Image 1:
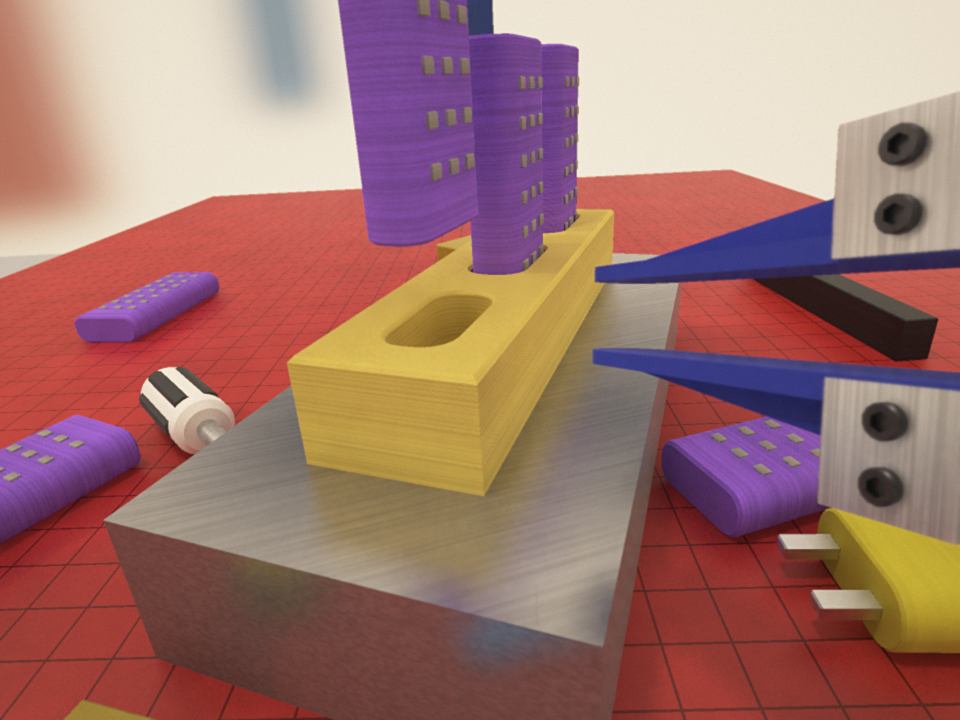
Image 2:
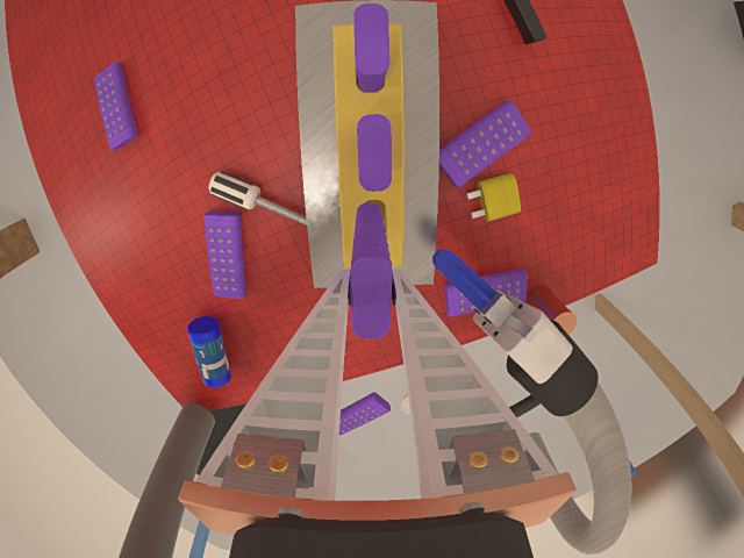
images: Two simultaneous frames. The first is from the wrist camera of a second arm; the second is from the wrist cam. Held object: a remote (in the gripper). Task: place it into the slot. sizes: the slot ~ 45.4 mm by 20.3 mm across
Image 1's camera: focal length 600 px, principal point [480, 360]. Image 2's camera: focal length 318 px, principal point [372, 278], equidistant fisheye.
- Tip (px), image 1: [427, 229]
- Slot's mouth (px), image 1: [442, 315]
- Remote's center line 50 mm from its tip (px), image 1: [409, 28]
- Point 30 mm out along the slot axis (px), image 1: [433, 210]
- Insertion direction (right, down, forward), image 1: [0.05, 0.91, 0.41]
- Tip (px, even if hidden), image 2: [369, 230]
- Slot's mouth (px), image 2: [374, 226]
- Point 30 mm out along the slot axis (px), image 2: [375, 239]
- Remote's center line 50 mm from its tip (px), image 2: [369, 256]
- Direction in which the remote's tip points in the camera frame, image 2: [-0.02, -0.45, 0.89]
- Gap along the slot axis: 24 mm
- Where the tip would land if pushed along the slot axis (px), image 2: [368, 221]
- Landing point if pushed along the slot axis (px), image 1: [434, 309]
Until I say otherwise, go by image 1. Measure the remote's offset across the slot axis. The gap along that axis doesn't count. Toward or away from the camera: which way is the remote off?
Away from the camera
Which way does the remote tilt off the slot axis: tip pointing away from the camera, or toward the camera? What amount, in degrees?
0.0°
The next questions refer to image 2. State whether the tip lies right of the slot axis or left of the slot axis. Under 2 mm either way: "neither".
Left
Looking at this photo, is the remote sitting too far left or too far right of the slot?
It's sitting too far left.
